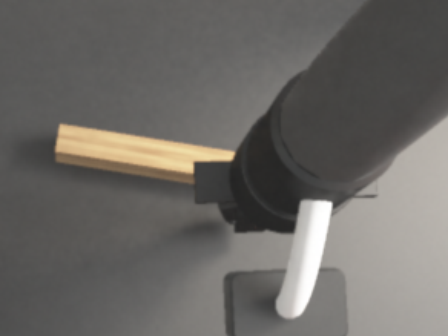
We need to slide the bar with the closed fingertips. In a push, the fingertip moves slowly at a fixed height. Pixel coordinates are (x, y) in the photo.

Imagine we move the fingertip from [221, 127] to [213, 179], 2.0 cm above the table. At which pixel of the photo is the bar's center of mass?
[155, 158]

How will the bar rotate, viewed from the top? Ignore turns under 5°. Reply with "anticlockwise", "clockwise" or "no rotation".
clockwise
